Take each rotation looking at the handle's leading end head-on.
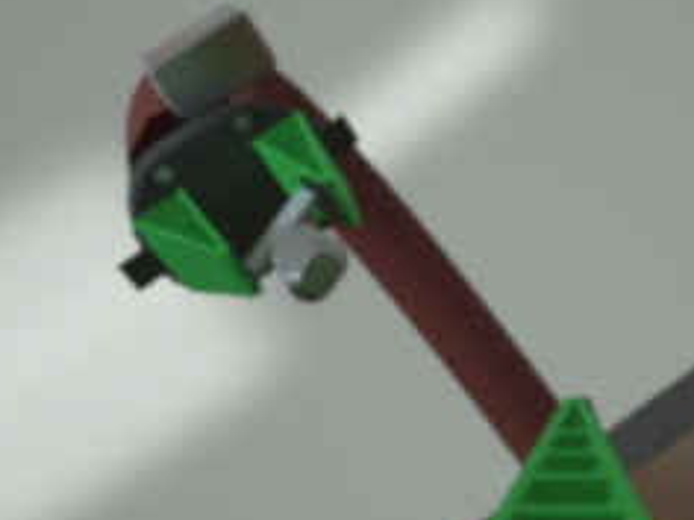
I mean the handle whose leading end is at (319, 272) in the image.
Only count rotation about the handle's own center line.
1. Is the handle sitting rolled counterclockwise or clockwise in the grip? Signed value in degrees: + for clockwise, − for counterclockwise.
-18
